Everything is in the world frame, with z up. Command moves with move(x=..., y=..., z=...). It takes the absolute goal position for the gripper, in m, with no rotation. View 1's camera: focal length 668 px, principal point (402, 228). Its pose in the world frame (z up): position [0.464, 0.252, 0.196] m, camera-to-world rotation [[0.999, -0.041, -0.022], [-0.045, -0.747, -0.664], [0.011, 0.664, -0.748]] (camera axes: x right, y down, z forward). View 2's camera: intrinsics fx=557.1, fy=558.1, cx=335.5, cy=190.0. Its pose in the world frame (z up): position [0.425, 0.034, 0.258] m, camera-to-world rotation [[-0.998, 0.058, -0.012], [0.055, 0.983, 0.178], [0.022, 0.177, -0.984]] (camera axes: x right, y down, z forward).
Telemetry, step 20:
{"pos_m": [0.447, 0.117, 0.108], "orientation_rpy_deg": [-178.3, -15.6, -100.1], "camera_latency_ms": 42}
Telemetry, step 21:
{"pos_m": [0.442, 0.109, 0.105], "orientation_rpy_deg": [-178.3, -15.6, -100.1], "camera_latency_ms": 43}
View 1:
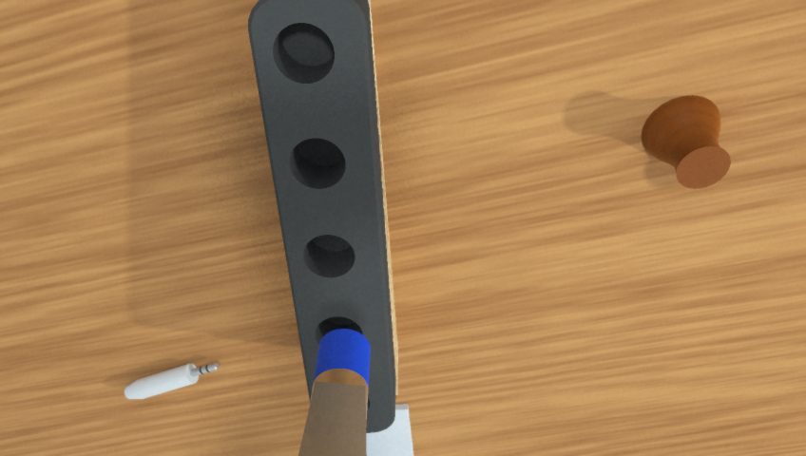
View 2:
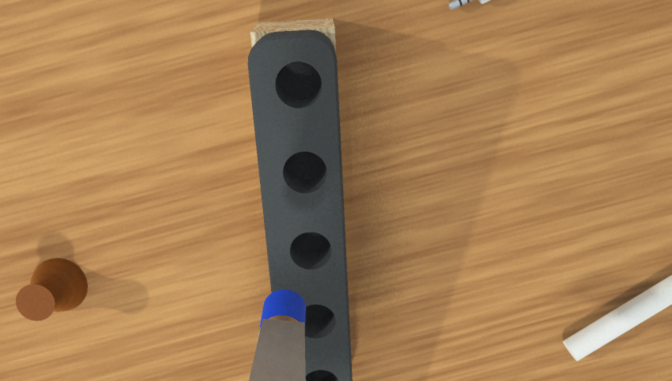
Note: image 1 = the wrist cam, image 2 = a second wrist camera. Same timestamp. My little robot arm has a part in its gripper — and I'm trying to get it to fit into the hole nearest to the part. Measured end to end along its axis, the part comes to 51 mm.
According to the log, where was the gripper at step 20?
[0.447, 0.117, 0.108]

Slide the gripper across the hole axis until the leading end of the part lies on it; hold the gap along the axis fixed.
move(x=0.434, y=0.110, z=0.105)

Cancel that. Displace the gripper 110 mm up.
move(x=0.442, y=0.109, z=0.215)
